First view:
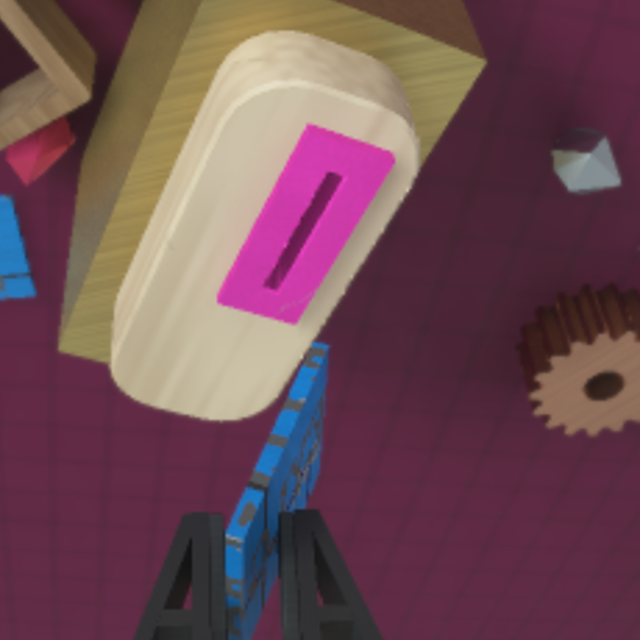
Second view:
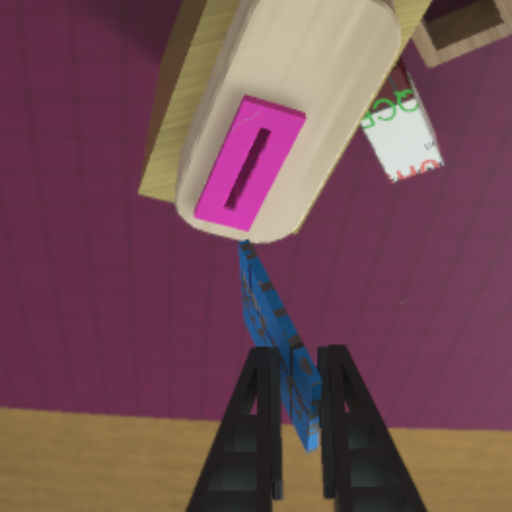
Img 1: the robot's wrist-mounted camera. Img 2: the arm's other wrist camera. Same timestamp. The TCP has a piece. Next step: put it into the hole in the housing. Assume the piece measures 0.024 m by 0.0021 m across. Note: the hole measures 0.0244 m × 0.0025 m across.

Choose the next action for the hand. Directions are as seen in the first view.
Swing the piece's back end 21° right and 5° away from the camera, pivoting on its leading end. Roll it 23° clockwise, as seen from its back end. Move the piece 0.0014 m toward the camera. Then push it straight in.
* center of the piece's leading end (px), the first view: [316, 409]
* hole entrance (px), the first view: [302, 235]
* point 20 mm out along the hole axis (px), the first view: [311, 327]
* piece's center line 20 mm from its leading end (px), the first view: [268, 523]
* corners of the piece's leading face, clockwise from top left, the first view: [313, 340], [329, 344], [319, 471], [305, 467]
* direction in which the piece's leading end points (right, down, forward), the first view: [0.35, -0.71, 0.61]
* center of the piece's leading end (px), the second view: [246, 282]
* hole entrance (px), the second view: [246, 171]
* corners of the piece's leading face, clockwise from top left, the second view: [237, 241], [248, 238], [253, 318], [243, 321]
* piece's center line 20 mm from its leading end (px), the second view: [286, 364]
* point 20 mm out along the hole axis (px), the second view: [245, 235]
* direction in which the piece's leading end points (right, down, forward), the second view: [-0.38, -0.74, 0.55]
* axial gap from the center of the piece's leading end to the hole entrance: 0.0340 m
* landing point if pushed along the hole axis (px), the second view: [247, 165]
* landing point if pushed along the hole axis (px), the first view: [299, 243]
